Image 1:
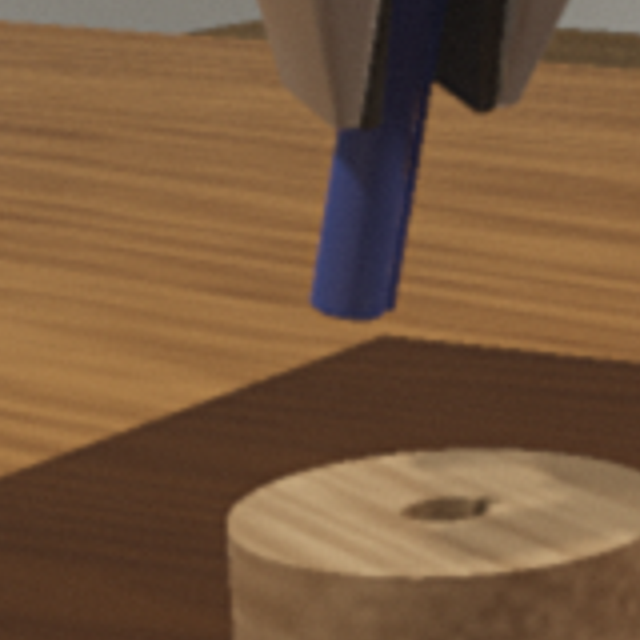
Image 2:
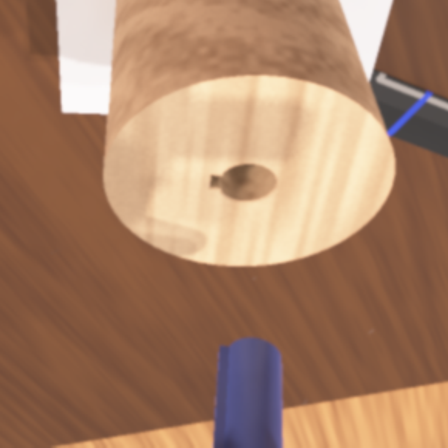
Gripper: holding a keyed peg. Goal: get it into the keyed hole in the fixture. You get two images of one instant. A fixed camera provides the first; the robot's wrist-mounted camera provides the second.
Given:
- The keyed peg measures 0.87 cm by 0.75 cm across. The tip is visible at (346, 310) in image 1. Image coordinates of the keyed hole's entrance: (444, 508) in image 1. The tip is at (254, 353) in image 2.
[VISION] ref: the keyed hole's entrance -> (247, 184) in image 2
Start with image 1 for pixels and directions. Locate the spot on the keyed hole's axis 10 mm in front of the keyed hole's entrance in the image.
(439, 407)
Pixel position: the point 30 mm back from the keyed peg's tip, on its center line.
(394, 16)
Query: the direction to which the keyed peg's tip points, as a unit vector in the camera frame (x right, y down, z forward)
[-0.16, 0.95, 0.28]
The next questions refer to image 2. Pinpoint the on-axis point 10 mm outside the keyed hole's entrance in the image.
(255, 243)
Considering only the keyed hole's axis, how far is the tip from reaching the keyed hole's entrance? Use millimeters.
16.9 mm
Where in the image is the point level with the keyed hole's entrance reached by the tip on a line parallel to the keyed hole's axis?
(242, 249)
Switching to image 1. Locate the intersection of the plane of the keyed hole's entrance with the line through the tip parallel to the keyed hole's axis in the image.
(355, 474)
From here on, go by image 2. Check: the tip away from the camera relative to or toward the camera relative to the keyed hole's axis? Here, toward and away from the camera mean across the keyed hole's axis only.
Away
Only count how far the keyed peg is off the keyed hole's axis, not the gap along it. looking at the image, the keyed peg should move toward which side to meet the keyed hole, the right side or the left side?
the right side
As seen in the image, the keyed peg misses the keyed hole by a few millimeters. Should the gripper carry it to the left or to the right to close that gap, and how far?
To the right, 2.0 mm
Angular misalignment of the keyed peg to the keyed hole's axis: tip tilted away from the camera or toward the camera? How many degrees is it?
Away, 11°
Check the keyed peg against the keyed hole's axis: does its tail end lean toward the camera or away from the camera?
Toward
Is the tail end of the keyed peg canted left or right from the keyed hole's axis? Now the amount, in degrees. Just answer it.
Left, 7°
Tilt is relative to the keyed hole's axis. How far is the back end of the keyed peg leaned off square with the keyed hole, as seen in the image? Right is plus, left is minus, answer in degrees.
-7°
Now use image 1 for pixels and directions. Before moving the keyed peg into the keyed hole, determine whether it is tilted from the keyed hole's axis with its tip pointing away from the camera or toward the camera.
Away
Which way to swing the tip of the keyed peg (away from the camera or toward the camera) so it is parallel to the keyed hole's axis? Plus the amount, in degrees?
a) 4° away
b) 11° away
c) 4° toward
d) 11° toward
c
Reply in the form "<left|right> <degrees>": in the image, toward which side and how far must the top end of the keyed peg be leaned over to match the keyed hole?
left 12
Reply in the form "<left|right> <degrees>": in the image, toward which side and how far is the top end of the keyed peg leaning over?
right 12
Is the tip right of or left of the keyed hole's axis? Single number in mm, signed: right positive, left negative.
-8.5
